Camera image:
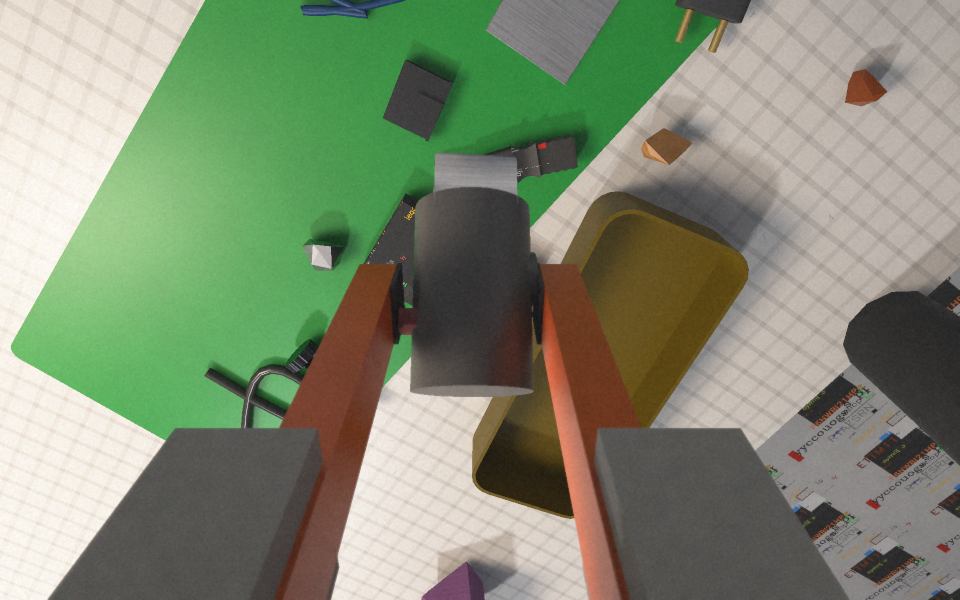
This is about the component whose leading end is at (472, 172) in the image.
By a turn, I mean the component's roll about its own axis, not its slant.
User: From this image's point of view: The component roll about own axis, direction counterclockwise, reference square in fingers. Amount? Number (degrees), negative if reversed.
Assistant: -5.4

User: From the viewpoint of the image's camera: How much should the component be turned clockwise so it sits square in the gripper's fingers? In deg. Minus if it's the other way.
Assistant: -5.4

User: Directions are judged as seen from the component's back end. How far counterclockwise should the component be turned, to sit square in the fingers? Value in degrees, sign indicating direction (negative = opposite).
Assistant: 5.4
